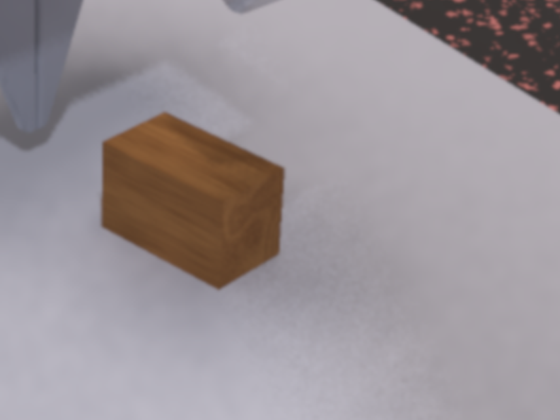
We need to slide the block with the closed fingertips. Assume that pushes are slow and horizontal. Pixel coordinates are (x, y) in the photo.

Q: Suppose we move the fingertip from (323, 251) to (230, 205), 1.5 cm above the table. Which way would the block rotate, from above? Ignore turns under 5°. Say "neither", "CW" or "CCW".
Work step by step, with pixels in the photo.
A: In the photo, it goes mostly left.
The center of mass is at (191, 198). Projected to the push's height, it's at (191, 185).
The push's line passes through the center of mass.
Pushing left, through the center of mass, slides it with almost no turn.
Answer: neither
